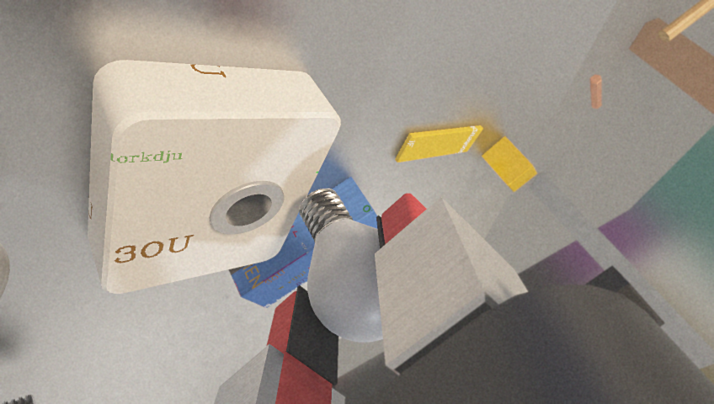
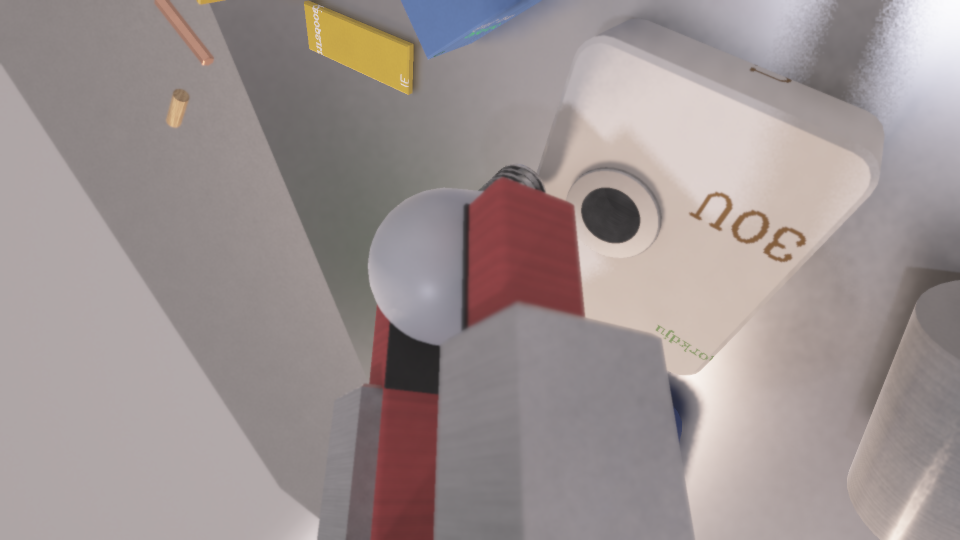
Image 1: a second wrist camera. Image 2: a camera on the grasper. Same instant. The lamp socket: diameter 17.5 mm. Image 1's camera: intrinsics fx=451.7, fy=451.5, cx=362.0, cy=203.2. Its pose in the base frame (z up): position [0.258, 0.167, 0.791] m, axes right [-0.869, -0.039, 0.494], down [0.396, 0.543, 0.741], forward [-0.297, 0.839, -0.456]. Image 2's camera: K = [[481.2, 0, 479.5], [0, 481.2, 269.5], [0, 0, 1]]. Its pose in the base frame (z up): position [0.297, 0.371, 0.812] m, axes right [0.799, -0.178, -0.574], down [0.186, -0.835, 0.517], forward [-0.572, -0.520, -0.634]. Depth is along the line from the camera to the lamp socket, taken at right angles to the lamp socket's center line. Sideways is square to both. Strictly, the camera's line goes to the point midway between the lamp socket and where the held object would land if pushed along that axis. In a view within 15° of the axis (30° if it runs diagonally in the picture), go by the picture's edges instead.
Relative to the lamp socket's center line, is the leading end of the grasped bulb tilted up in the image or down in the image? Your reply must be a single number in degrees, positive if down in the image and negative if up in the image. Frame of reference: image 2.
-6
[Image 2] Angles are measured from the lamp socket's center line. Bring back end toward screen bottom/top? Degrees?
Toward screen top, 6°
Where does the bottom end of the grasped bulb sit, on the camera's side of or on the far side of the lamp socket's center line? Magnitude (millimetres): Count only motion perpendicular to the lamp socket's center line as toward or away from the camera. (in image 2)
Far side, 13.0 mm
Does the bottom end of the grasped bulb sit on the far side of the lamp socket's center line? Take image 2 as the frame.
Yes
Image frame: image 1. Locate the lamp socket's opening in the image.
(249,210)
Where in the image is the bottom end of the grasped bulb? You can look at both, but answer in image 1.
(318,202)
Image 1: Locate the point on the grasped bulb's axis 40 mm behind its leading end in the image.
(365,285)
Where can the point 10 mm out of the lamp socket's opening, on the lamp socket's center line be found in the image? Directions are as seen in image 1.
(259,231)
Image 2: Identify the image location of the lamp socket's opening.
(609,216)
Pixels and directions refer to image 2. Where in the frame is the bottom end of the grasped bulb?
(521,187)
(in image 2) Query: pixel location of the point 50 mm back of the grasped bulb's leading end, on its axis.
(422,294)
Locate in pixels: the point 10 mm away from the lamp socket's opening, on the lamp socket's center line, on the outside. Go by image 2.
(594,233)
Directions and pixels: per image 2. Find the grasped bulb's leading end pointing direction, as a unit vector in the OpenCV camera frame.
[0.52, -0.60, 0.61]
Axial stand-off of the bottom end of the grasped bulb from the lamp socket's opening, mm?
3.9 mm
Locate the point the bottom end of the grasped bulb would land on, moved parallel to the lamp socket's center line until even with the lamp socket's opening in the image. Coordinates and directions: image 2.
(528,182)
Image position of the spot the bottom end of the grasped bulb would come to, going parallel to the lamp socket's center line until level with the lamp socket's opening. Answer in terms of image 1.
(313,195)
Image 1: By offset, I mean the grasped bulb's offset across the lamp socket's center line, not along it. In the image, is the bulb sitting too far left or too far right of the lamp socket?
Right
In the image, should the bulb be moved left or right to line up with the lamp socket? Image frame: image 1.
Left
